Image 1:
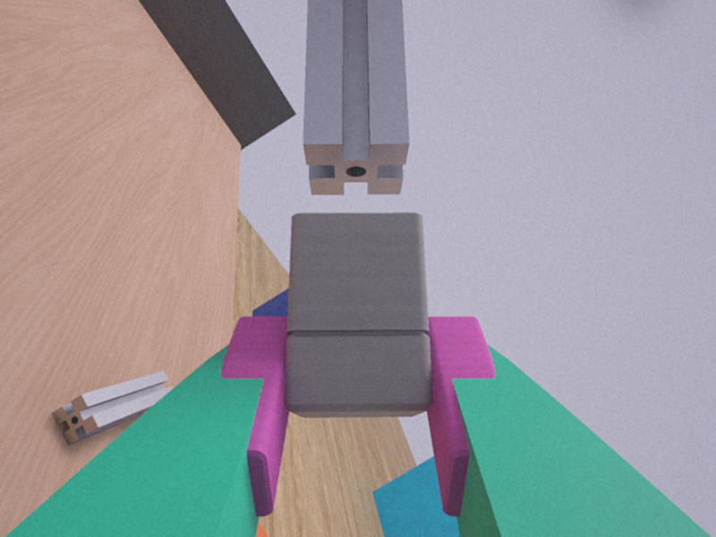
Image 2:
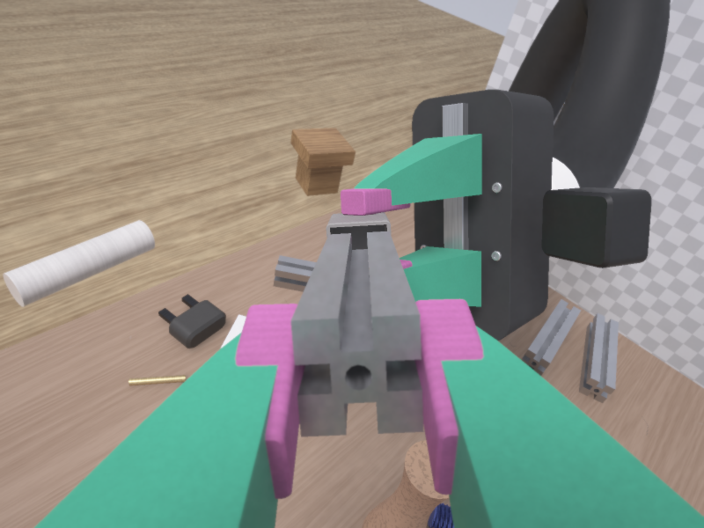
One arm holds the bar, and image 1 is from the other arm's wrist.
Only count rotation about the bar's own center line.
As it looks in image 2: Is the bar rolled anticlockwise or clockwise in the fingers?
Anticlockwise
